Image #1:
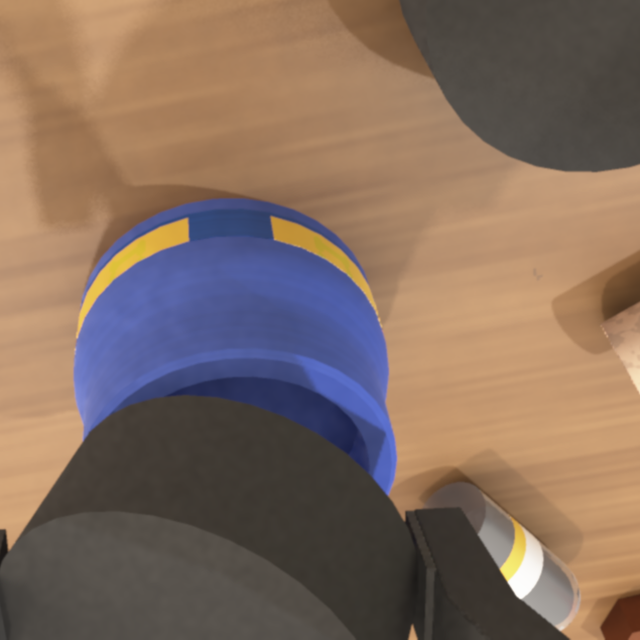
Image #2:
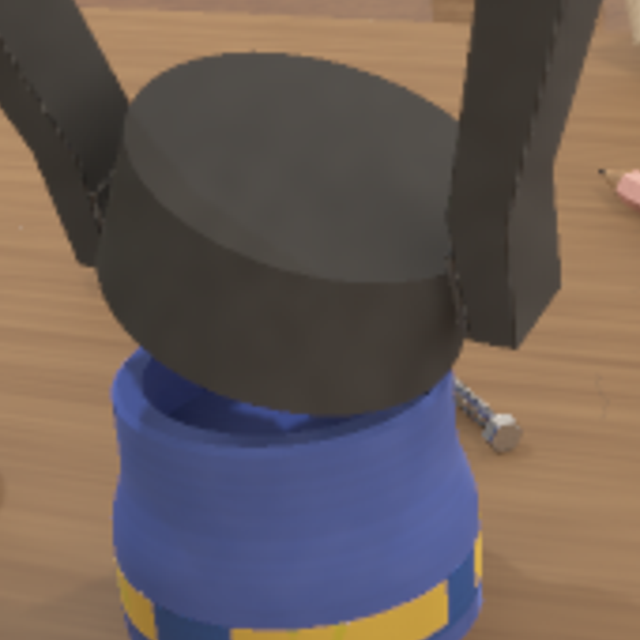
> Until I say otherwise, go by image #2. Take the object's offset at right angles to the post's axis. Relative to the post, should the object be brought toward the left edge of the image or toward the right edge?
It should be brought toward the left edge.

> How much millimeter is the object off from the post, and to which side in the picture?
1 mm to the right

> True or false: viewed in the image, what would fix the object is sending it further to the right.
False

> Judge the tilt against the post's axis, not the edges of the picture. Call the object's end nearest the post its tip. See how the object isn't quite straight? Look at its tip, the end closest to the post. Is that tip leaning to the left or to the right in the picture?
Left

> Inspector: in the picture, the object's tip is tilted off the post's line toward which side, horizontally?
Left

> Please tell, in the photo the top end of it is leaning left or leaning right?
right

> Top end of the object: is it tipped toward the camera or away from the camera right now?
toward
